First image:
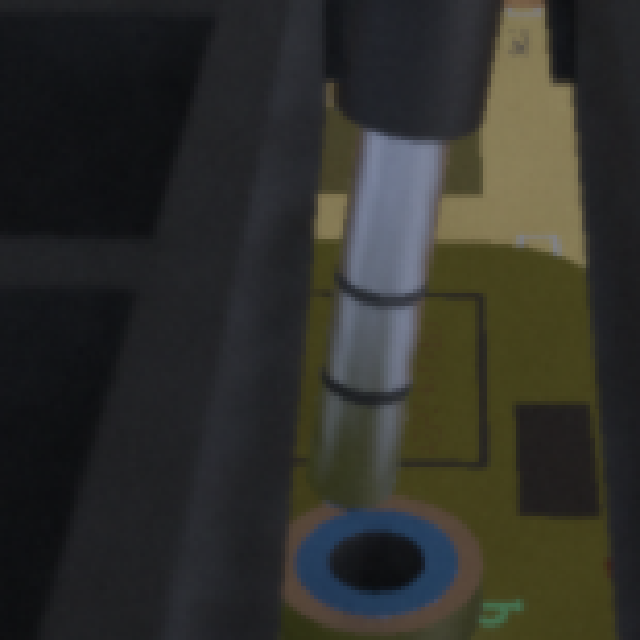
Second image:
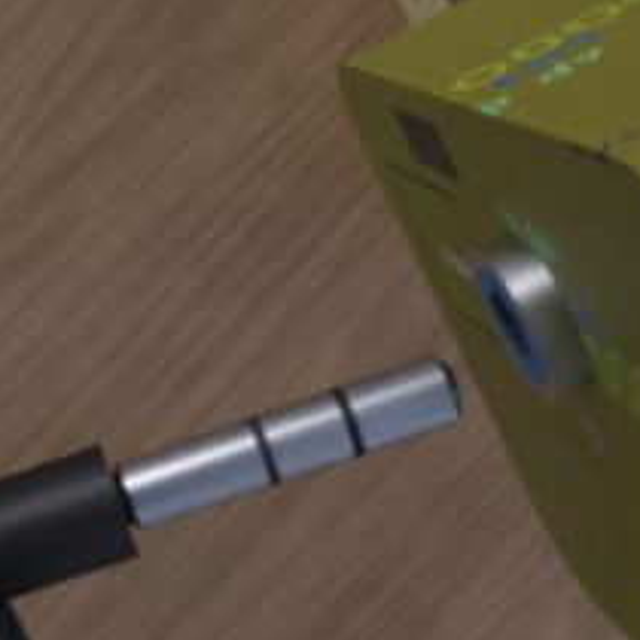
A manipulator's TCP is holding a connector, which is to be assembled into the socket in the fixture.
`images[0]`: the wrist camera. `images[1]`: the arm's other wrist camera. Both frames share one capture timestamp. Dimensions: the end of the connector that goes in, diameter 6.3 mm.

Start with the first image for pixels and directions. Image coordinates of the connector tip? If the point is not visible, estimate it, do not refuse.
[348, 491]
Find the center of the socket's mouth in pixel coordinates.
[376, 561]
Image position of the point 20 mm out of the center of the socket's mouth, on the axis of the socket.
[378, 311]
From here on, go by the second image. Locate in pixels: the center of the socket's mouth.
[511, 326]
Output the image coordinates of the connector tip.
[453, 385]
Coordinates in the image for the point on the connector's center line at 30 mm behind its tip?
[119, 499]
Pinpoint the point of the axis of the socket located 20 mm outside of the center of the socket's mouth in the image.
[298, 430]
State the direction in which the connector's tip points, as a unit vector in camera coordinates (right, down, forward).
[0.94, -0.33, -0.10]
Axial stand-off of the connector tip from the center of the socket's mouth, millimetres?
7 mm
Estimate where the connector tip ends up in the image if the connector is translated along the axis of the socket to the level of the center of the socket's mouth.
[526, 349]
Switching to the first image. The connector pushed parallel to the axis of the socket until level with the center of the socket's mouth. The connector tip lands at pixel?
[348, 574]
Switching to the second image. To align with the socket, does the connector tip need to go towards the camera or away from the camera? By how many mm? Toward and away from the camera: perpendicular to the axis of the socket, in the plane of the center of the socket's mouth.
Away, 1 mm
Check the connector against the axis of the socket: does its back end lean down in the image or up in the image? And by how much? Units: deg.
Up, 7°
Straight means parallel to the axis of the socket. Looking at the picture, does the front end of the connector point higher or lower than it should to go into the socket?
lower
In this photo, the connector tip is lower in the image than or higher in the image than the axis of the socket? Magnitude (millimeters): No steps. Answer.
Lower, 2 mm
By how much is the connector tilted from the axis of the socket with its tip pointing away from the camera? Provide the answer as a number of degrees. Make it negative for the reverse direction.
2
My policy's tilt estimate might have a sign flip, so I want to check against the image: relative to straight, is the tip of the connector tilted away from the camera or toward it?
The tip is tilted away from the camera.
